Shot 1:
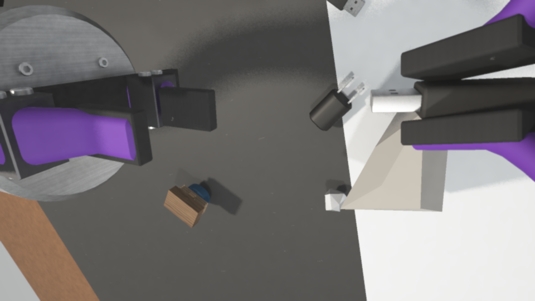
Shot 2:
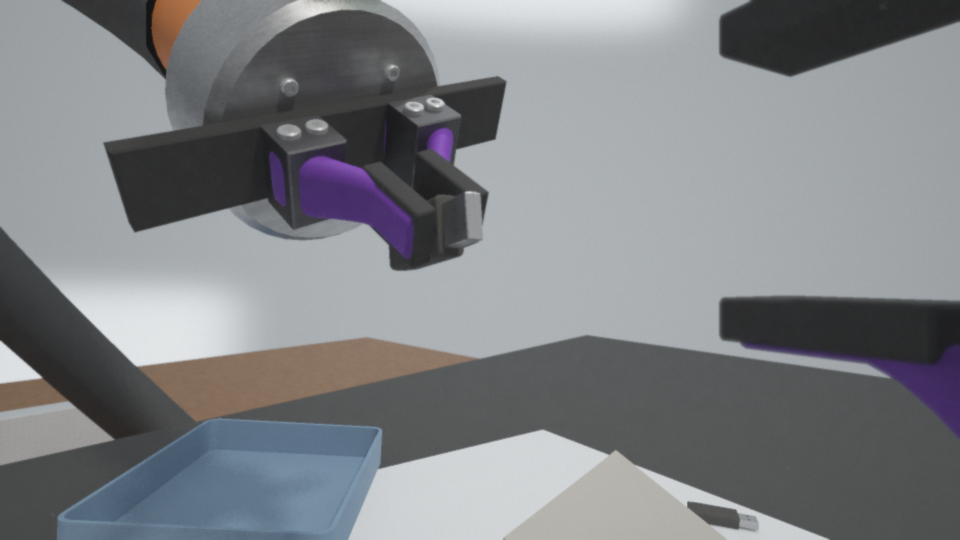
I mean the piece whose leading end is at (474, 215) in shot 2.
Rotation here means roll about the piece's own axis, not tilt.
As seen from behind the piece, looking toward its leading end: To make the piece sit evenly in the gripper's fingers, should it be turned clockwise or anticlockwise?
clockwise

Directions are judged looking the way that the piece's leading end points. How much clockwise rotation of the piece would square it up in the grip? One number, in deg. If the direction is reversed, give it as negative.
20

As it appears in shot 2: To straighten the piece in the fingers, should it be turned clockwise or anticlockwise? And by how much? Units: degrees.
anticlockwise, 20 degrees

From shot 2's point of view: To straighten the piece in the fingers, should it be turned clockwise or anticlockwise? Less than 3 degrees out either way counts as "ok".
anticlockwise
